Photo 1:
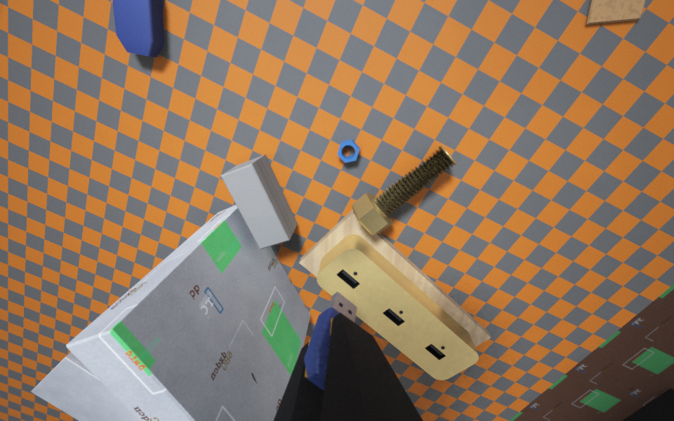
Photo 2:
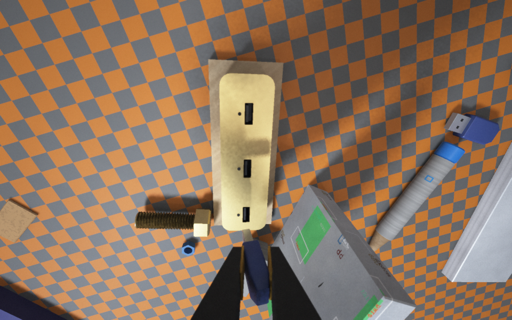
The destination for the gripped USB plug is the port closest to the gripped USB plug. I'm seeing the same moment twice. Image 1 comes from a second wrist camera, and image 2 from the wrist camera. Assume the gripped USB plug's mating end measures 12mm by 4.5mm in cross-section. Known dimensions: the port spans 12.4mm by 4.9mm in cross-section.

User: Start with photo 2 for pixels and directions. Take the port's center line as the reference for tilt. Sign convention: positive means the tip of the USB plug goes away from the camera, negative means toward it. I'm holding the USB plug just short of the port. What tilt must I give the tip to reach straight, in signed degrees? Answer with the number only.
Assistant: 2.7
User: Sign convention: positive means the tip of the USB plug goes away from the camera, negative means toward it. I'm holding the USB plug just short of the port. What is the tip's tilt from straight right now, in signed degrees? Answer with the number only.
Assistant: -2.7
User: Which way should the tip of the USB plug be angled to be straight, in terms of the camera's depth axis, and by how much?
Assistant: Away from the camera, 2.7°
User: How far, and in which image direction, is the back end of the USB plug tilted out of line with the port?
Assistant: 7.9° to the right
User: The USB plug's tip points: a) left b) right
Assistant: a
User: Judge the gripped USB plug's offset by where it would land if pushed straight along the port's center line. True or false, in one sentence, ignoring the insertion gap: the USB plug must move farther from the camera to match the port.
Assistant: False, it must not move farther from the camera.
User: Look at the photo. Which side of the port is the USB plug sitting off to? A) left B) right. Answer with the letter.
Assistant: A
